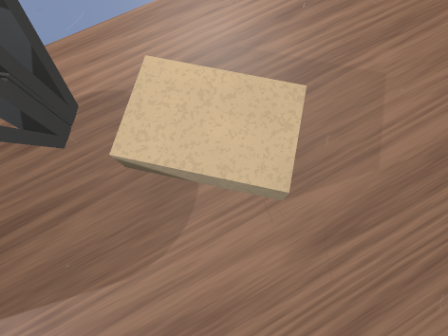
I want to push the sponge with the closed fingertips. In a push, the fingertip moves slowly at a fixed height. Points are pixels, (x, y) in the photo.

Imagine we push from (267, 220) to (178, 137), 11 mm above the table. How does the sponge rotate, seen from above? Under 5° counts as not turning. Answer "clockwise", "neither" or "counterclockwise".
clockwise
